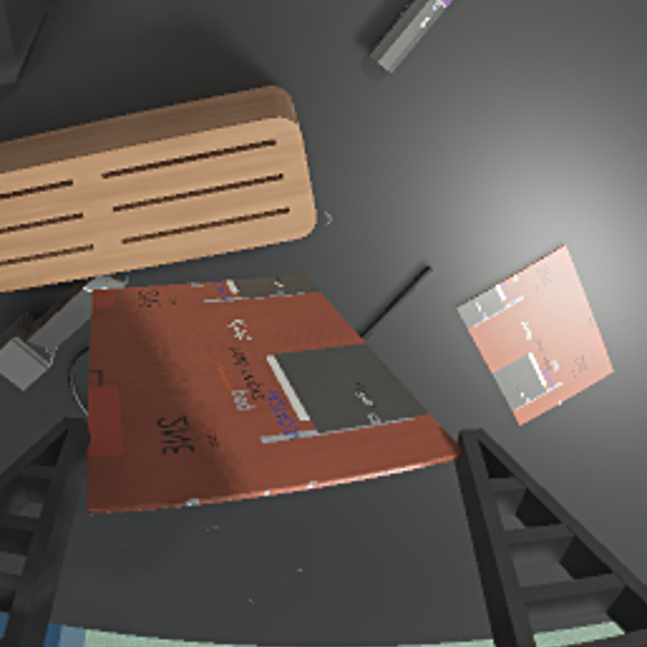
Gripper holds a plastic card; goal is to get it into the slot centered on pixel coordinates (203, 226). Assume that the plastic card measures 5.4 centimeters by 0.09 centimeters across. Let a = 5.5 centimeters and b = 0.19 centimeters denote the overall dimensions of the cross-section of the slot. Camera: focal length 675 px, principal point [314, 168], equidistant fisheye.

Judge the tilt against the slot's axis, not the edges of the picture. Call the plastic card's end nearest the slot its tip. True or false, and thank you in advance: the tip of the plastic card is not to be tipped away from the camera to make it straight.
True
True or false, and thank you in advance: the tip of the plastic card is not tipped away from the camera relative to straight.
False
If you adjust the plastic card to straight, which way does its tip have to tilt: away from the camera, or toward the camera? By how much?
Toward the camera, 12 degrees
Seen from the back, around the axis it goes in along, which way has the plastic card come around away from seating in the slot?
Clockwise
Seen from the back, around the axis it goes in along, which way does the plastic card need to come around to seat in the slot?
Counterclockwise
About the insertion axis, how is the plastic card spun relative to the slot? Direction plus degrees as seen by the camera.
CW 12°
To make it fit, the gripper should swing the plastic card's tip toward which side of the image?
Right
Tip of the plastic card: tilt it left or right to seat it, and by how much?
Right by 9°
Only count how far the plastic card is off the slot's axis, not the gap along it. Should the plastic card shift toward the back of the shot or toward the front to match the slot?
Toward the back
